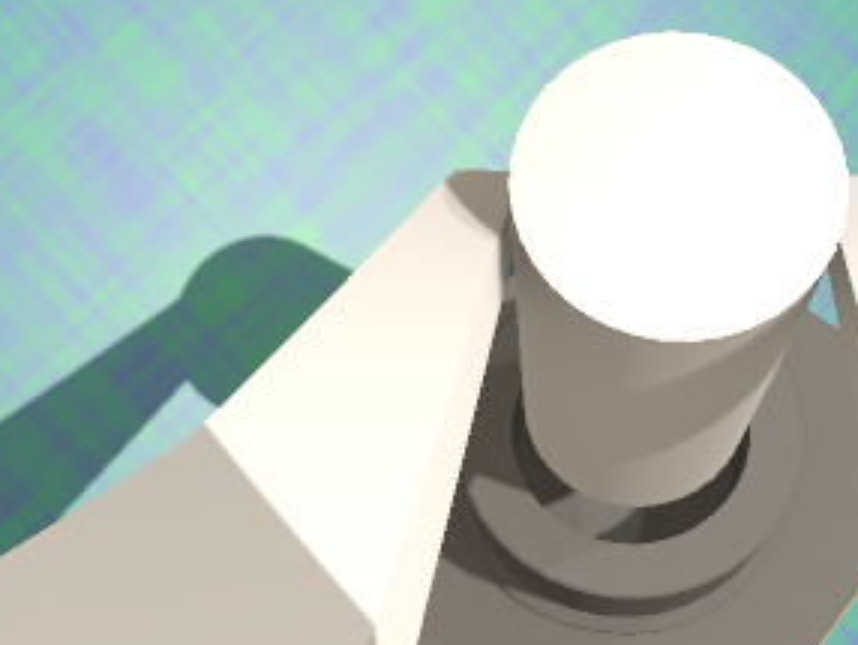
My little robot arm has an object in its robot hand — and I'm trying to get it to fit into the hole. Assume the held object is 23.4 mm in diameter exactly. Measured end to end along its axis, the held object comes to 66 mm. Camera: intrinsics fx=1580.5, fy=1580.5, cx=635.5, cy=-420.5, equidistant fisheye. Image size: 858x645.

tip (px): (635, 401)
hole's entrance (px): (631, 431)
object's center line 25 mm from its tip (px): (648, 339)
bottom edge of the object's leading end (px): (635, 506)
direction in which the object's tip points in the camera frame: [-0.05, 0.69, 0.73]
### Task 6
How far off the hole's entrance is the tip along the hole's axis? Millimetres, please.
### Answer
Hard to tell when looking along the axis: about 0 to 16 mm. A look from the side would settle it.
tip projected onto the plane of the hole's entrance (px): (631, 422)
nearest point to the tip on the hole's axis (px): (635, 411)
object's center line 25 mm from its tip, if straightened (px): (648, 338)
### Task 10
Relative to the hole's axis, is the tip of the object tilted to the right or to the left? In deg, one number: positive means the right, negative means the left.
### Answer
0
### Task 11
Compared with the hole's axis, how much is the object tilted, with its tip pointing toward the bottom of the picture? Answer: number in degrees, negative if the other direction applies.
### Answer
0
